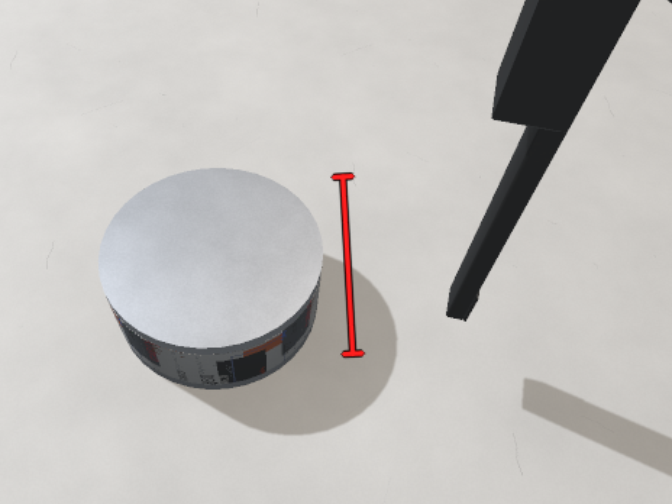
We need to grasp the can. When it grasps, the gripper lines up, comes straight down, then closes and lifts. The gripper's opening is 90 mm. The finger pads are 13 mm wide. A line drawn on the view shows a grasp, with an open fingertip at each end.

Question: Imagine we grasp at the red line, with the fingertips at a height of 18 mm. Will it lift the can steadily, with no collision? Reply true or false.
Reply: false
